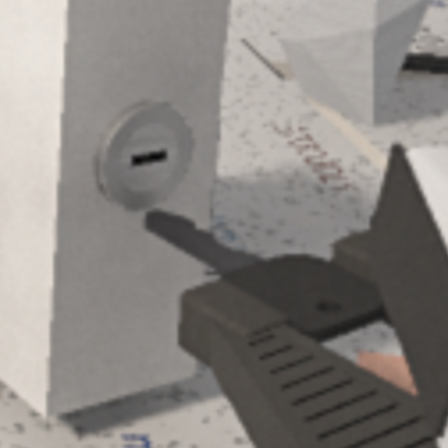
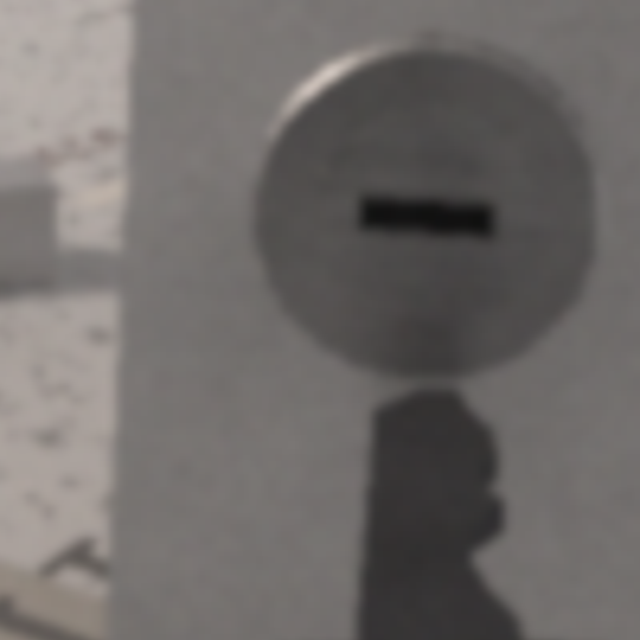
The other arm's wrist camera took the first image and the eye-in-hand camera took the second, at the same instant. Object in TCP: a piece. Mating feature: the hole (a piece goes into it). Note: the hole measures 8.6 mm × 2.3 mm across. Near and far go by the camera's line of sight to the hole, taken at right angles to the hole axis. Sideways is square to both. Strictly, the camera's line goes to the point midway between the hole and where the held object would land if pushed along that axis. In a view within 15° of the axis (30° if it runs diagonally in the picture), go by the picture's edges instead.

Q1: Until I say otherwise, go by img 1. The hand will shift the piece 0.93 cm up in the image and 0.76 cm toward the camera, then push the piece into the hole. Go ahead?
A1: No. Twist the piece 5 degrees clockwise, as seen from its back end. Then make that move, and push it straight in.
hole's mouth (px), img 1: (148, 158)
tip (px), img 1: (151, 214)
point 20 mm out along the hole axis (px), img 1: (215, 192)
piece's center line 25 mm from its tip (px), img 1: (235, 261)
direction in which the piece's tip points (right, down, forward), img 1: [-0.49, -0.32, 0.81]
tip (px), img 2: (438, 401)
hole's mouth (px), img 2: (427, 216)
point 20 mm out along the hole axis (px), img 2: (426, 342)
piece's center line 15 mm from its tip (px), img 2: (439, 518)
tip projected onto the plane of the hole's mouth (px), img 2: (438, 400)
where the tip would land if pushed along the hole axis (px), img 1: (151, 213)
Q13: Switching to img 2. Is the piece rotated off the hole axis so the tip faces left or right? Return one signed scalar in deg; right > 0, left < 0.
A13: 0
